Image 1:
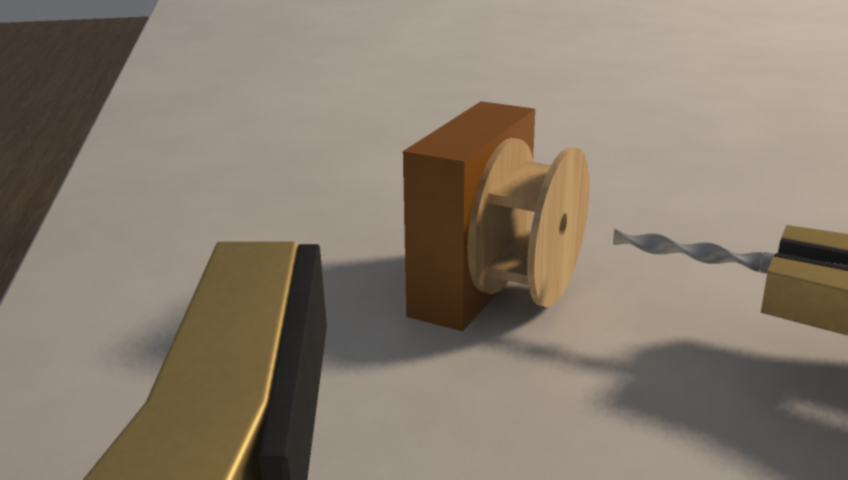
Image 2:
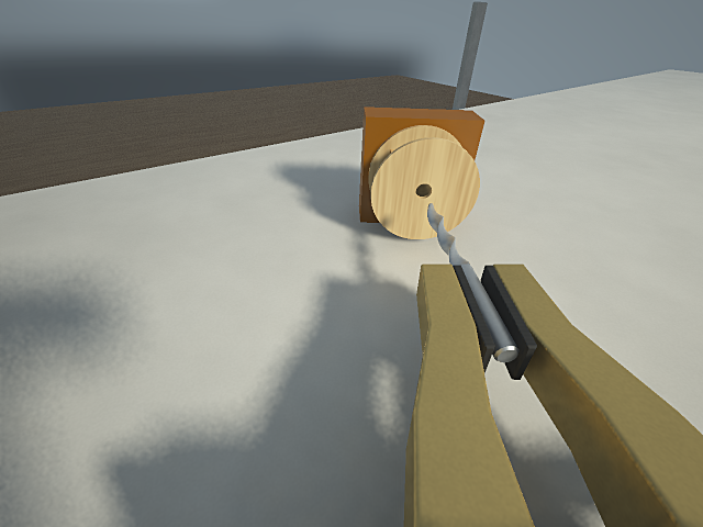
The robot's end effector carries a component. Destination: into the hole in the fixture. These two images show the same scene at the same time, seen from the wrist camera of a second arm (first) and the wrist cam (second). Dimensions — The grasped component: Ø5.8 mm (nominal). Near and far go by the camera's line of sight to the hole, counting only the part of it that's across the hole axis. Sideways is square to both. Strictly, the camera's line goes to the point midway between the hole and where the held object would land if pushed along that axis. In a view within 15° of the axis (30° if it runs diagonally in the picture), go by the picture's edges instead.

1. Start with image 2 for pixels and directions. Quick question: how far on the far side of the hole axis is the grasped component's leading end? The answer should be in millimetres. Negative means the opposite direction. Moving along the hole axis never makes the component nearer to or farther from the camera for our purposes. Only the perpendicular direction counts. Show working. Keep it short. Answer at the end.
Image 2: leading end at [430, 209], hole at [423, 191]
Image 1: leading end at [614, 236], hole at [563, 224]
Let g be the gap along the axis, d the offset away from image 2's camera, and s the offset to the right in image 2
s ≈ -0.3 mm
In image 2 it looks 7.7 mm out along the axis: 0.47 g + 0.88 d = 7.7
In image 1 it looks 14.7 mm out along the axis: 0.96 g + 0.23 d + 0.16 s = 14.7
Solving: g = 15.2 mm, d = 0.6 mm
So: +0.6
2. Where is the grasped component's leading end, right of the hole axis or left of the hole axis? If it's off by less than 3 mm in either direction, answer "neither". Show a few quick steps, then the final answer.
Leading end at [430, 209], hole at [423, 191]
Gap along the axis ≈ 15.2 mm
Pushed straight in, it lands at [423, 192]
Its miss has a component of 0.8 px left
Scale that way ≈ 2.4 px/mm
Offset = 0.8 / 2.4 = 0.3 mm
So: neither
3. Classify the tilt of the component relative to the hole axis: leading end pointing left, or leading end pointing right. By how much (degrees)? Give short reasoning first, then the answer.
Leading end at [430, 209]
50 mm back along its center line: [474, 293]
If it were straight, that would be at [467, 293]
The difference has a component of 6.7 px right
At about 3.72 px/mm, that's 6.7 / 3.72 = 1.8 mm
Its rear end leans asin(1.8 / 50) = 2° that way, so its leading end points left
So: 2° left
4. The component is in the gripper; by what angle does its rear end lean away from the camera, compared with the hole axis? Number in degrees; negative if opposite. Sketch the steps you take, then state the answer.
Leading end at [430, 209]
50 mm back along its center line: [474, 293]
If it were straight, that would be at [467, 293]
The difference has a component of 2.5 px away from the camera
At about 2.54 px/mm, that's 2.5 / 2.54 = 1.0 mm
Its rear end leans asin(1.0 / 50) = 1° that way, so its leading end points towards the camera
So: +1
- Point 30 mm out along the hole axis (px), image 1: [666, 244]
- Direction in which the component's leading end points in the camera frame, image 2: [-0.06, -0.60, 0.80]
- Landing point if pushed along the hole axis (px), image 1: [563, 227]
